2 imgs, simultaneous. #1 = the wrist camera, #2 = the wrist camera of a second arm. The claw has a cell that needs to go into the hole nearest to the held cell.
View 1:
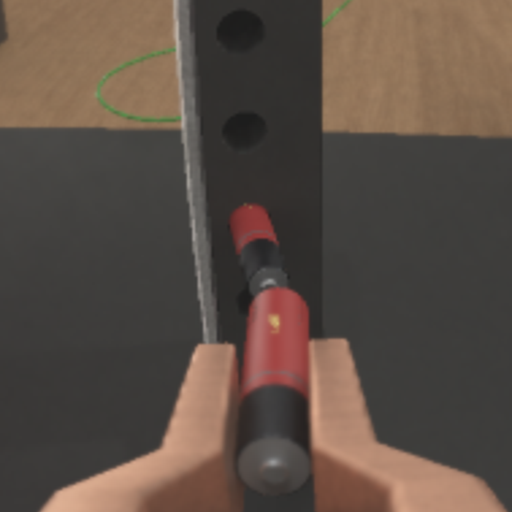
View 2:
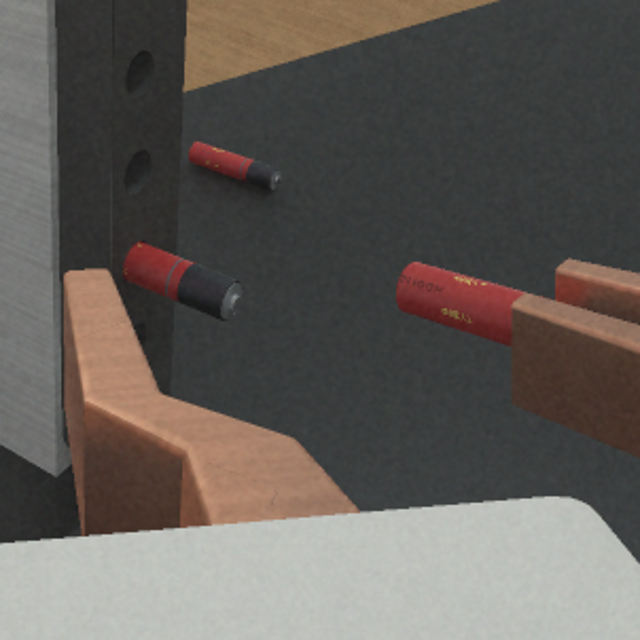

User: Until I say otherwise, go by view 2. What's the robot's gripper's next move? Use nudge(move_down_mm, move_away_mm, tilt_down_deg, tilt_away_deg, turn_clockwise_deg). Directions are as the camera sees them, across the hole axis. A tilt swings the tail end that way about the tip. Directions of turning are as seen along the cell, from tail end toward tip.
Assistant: nudge(-4.0, 3.1, 3, 16, 0)
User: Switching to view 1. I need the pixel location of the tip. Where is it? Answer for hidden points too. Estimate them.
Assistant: (278, 313)
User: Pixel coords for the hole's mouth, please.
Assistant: (244, 133)
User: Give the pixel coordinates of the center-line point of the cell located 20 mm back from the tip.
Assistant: (276, 372)
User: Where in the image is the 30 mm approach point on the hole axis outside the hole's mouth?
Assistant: (264, 190)
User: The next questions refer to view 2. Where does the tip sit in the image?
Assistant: (409, 286)
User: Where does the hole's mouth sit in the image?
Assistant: (138, 172)
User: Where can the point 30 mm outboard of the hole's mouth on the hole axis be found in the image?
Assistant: (244, 209)
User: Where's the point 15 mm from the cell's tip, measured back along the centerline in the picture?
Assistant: (478, 307)
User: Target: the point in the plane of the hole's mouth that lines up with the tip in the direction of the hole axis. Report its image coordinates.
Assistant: (126, 185)
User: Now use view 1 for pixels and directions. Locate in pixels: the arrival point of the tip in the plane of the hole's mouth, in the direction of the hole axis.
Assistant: (226, 141)
